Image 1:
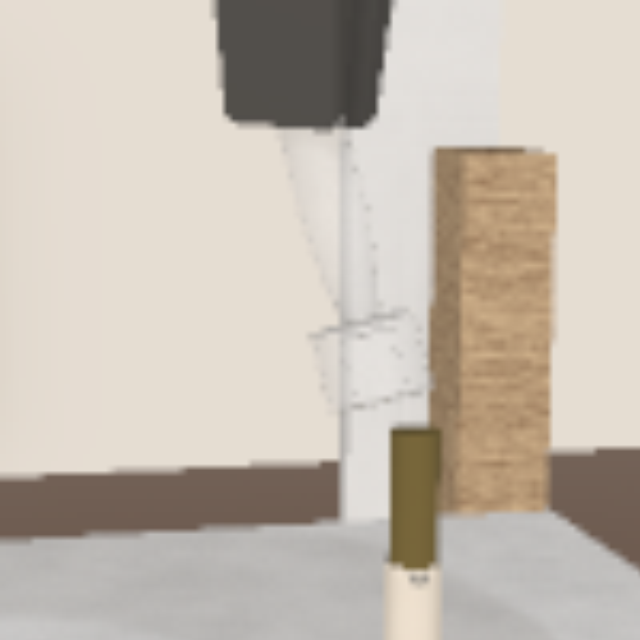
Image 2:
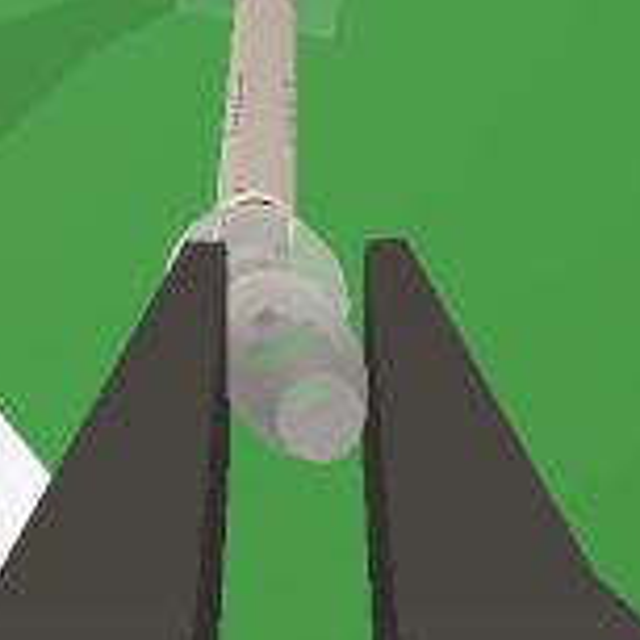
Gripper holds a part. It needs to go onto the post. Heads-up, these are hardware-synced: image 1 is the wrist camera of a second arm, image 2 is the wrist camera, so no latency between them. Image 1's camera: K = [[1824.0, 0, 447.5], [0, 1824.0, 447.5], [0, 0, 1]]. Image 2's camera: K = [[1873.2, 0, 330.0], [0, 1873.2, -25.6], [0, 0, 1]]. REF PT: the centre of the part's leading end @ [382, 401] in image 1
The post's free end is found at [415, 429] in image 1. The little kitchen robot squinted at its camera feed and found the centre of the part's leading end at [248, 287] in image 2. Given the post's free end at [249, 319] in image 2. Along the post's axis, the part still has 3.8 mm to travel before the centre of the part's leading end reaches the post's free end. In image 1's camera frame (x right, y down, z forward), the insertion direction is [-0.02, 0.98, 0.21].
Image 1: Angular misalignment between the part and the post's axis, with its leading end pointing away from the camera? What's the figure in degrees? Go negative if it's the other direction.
-12.6
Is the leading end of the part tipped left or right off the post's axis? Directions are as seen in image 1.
Right
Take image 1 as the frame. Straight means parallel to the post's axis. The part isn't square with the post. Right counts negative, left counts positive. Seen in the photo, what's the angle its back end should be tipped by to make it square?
-15.1°
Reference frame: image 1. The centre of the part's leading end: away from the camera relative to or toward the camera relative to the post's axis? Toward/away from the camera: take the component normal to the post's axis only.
Away
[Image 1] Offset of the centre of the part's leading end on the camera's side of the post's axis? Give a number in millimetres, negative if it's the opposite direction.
-2
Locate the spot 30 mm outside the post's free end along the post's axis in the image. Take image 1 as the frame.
[418, 222]
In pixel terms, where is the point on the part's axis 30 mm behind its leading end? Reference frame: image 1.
[331, 202]
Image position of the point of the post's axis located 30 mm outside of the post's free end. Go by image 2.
[240, 494]
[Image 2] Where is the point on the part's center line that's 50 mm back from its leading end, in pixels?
[305, 389]
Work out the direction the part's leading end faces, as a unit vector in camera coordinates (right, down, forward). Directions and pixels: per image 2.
[-0.12, 0.03, 0.99]
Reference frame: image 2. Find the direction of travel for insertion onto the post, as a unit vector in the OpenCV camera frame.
[-0.02, -0.29, 0.96]
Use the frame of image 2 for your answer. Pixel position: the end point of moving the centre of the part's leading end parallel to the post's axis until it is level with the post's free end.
[249, 268]
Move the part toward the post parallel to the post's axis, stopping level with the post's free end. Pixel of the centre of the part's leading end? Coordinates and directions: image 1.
[382, 426]
